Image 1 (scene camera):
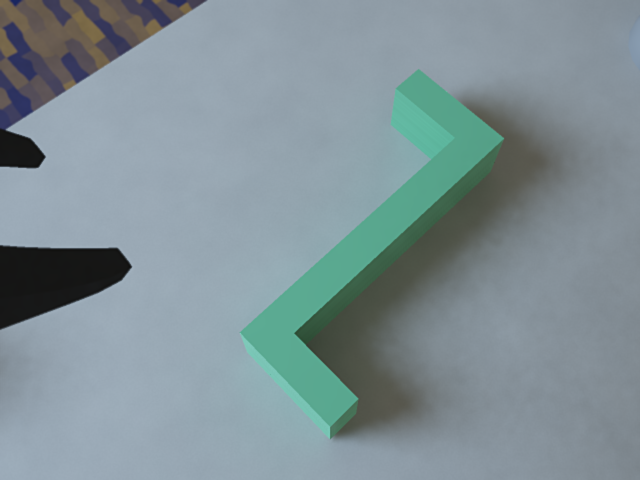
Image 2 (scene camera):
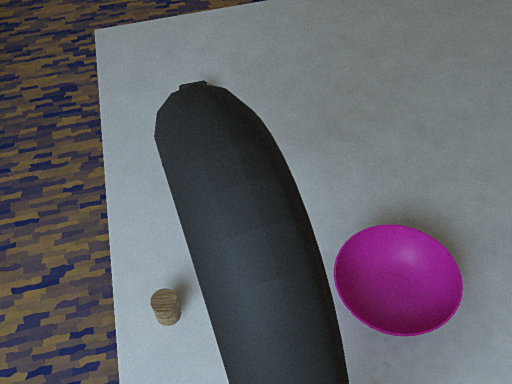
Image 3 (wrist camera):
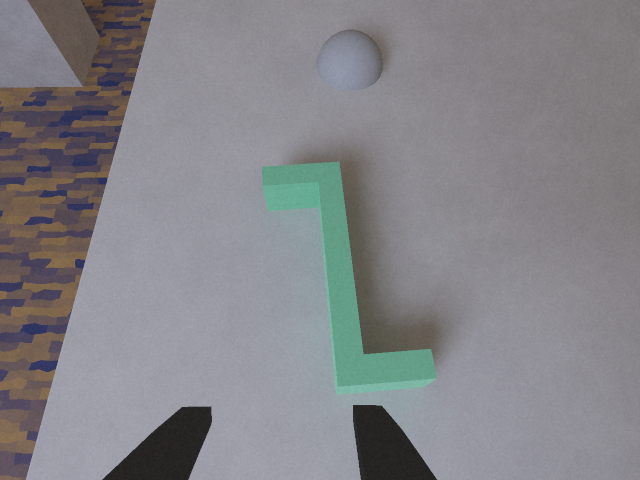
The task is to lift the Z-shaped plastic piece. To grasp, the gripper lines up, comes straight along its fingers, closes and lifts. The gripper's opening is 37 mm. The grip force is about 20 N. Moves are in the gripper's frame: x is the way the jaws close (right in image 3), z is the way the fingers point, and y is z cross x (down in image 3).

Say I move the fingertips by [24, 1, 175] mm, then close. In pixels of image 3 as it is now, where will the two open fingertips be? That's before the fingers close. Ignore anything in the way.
[312, 272] and [367, 271]

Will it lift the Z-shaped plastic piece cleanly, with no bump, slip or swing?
Yes

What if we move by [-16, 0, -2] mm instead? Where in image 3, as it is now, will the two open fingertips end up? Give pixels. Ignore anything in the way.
[145, 419] and [290, 418]

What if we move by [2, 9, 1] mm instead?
[221, 443] and [360, 442]

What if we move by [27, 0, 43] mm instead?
[315, 349] and [417, 348]

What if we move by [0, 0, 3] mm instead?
[214, 408] and [352, 407]

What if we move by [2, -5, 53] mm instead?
[251, 328] and [348, 327]

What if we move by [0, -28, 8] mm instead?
[215, 300] and [351, 299]

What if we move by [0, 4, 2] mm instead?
[214, 421] and [352, 419]
